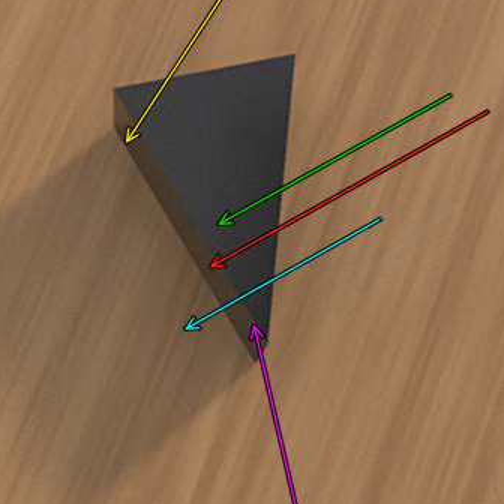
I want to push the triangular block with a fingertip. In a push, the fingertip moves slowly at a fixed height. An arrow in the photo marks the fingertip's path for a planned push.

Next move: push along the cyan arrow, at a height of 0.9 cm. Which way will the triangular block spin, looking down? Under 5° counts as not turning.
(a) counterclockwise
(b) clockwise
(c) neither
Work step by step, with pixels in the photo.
The push goes from (380, 219) to (186, 328).
In the photo, it goes mostly left.
The center of mass is at (220, 176). Projected to the push's height, it's at (219, 180).
The push's line passes below the center of mass.
Pushing left, below the center of mass, turns it clockwise.
Answer: b
